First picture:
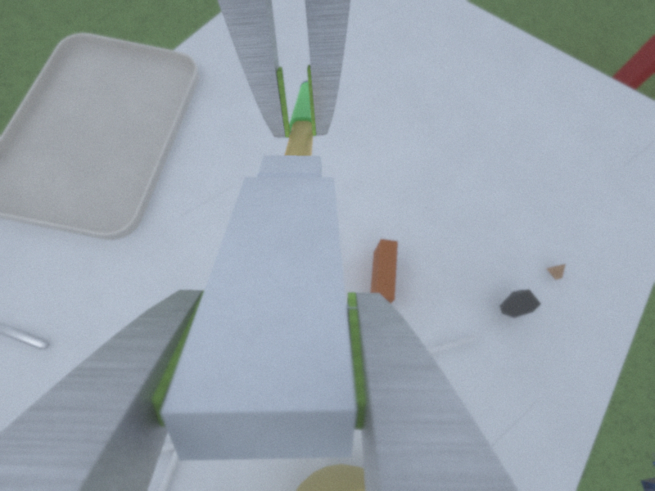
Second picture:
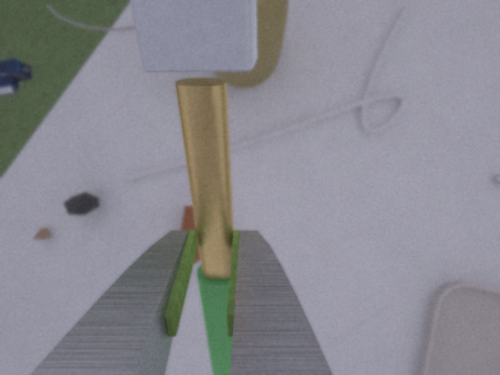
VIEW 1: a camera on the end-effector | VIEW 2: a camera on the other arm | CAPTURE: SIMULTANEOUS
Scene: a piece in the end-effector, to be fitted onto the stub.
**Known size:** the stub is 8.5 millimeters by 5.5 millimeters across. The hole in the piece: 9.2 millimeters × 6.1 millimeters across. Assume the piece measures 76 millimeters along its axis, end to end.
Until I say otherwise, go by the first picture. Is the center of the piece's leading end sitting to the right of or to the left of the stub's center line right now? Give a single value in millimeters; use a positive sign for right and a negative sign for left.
-0.5
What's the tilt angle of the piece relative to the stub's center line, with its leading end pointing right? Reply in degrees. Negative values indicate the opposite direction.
-2
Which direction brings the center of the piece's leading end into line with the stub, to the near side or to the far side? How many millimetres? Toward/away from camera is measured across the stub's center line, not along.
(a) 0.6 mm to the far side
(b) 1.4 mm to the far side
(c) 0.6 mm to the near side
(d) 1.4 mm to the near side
d
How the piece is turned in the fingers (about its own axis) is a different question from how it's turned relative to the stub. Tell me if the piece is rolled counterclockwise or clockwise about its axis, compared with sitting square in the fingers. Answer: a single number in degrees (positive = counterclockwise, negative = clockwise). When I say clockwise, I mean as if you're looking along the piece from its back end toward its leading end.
0
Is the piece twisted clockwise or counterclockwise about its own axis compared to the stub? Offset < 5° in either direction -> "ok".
ok
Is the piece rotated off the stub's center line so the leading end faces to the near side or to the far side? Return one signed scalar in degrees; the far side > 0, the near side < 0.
-3
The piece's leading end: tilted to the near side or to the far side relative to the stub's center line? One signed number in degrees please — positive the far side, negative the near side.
-3
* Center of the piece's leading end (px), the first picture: (292, 177)
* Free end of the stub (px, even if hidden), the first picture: (295, 170)
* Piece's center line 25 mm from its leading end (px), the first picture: (287, 222)
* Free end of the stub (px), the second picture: (201, 81)
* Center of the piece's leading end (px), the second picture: (205, 65)
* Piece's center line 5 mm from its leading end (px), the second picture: (202, 31)
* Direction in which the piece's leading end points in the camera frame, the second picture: [0.02, 0.86, 0.51]
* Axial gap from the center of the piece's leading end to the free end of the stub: 2.3 mm
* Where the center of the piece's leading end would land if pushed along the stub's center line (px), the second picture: (206, 80)
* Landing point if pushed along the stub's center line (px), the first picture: (293, 174)
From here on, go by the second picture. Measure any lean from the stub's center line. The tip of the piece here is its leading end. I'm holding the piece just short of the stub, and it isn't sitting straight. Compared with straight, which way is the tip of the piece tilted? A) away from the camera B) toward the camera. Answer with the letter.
B
